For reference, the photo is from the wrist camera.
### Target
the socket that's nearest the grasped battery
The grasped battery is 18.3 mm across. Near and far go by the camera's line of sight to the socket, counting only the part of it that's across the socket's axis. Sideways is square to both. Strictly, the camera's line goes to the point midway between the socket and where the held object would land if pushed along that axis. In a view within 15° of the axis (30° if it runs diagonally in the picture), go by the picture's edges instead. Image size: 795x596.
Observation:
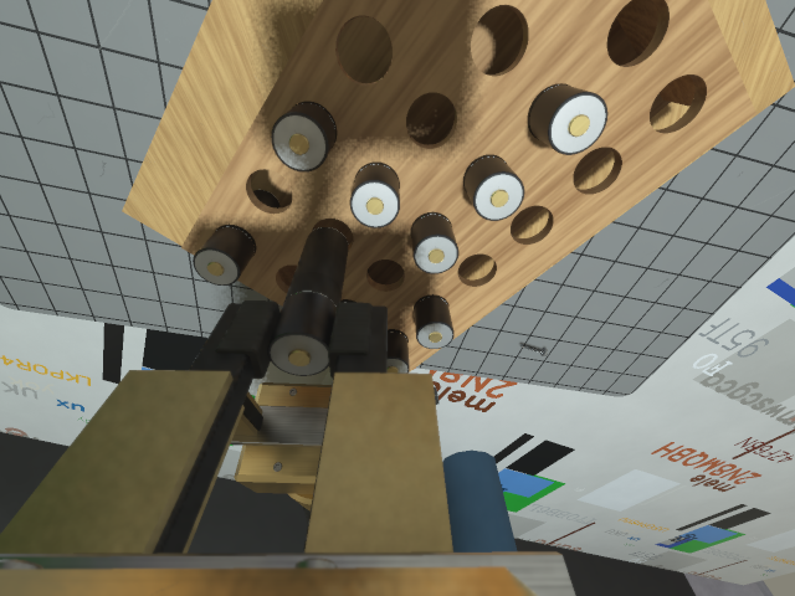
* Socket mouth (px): (332, 237)
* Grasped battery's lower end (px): (327, 245)
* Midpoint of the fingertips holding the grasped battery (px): (309, 315)
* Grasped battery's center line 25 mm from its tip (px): (319, 277)
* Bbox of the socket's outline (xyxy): [311, 218, 353, 255]
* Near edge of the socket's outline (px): (337, 219)
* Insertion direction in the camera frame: [-0.01, -0.61, 0.80]
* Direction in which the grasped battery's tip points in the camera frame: [-0.04, -0.61, 0.79]
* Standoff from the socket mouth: 0.7 cm
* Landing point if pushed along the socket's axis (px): (329, 238)
